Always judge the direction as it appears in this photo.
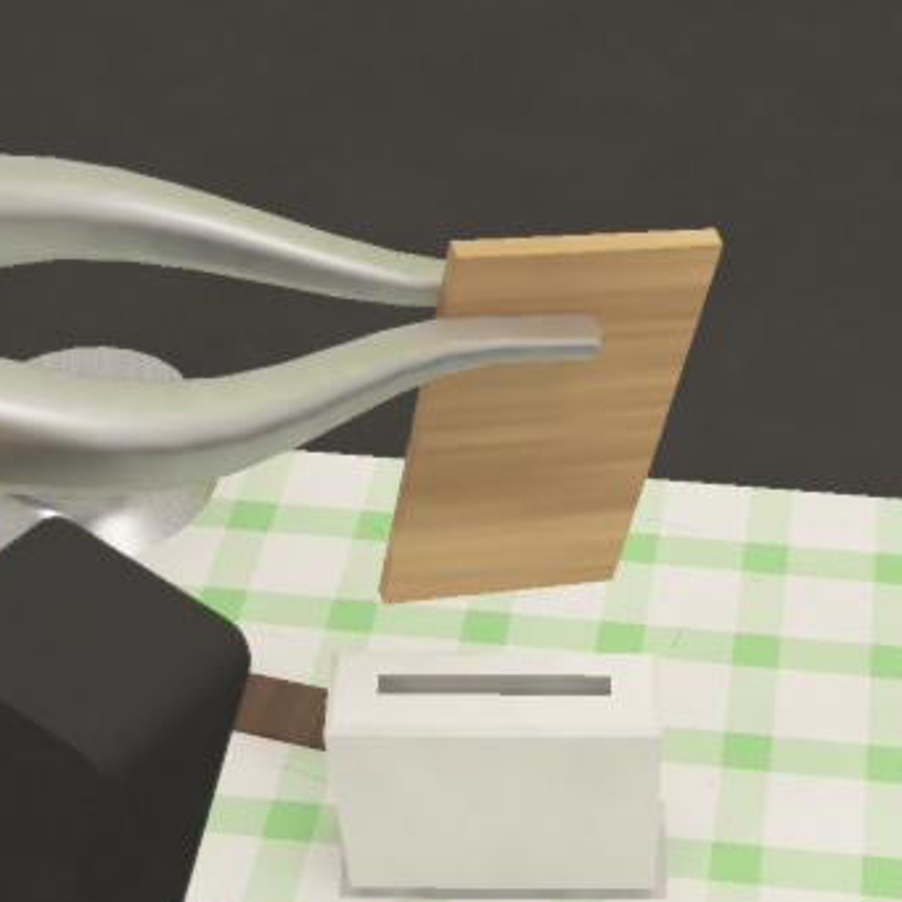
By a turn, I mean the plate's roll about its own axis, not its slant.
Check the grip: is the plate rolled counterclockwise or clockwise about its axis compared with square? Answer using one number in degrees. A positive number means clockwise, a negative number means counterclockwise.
6.8
